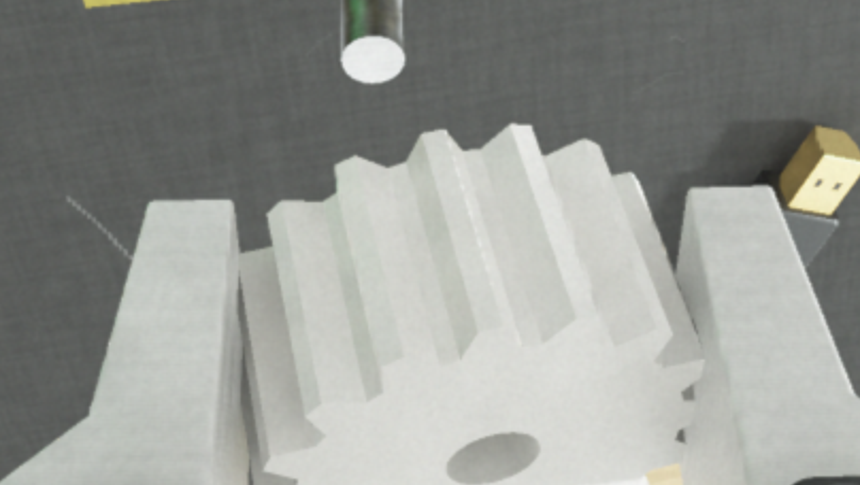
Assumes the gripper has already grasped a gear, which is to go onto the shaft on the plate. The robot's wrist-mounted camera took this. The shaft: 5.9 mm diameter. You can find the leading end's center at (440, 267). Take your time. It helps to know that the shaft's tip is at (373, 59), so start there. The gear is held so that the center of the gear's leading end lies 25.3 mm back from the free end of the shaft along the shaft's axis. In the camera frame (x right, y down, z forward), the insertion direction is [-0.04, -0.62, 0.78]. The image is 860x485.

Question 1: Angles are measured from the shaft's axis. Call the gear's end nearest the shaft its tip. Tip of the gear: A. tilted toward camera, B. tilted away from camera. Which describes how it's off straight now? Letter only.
A
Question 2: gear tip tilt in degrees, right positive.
-10
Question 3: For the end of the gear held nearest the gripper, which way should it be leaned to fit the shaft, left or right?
left
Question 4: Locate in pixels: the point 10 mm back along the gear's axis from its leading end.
(469, 372)
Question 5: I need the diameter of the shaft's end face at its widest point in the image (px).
62
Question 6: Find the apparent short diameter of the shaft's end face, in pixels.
45
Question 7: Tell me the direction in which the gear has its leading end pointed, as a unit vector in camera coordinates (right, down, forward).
[-0.22, -0.67, 0.71]
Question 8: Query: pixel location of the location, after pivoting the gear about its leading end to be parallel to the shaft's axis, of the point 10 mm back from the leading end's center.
(446, 368)
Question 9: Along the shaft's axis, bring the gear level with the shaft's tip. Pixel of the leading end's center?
(426, 59)
